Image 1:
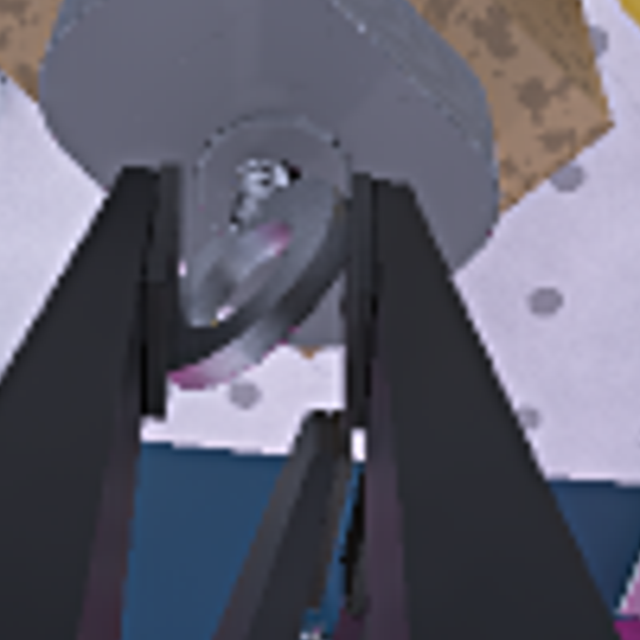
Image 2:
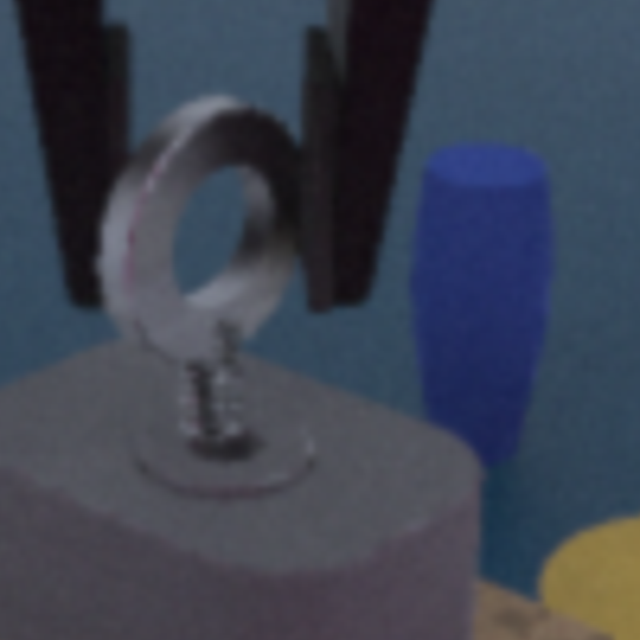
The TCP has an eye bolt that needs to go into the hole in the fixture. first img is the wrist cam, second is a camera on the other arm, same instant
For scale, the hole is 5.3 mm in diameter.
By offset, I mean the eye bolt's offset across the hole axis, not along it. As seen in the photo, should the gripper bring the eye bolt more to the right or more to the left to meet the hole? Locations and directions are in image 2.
It should bring it more to the right.
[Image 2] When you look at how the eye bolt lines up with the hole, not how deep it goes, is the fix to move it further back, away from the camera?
No
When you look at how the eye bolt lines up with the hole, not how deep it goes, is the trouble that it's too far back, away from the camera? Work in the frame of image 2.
Yes
